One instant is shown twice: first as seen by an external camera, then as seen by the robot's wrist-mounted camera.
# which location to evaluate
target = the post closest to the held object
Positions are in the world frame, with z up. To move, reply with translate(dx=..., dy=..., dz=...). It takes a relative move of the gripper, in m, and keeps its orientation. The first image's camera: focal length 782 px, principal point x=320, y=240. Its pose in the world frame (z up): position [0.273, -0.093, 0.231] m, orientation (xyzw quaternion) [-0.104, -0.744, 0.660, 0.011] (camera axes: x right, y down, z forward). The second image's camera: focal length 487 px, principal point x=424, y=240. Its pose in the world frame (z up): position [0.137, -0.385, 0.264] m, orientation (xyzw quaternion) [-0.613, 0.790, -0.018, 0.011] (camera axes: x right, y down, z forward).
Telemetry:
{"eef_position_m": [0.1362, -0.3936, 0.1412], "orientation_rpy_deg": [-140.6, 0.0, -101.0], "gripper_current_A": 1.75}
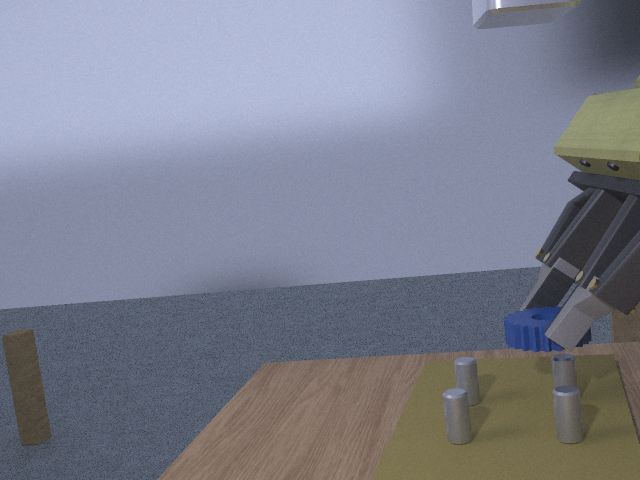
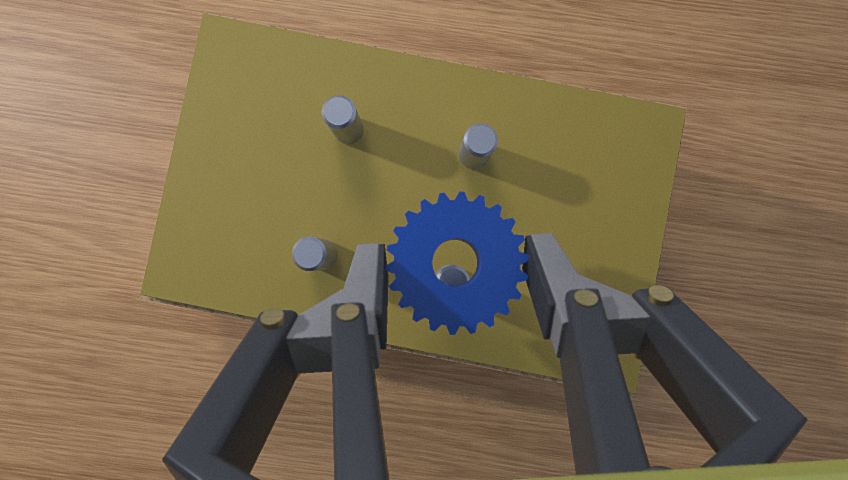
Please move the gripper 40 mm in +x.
translate(dx=0.0400, dy=0.0000, dz=0.0000)
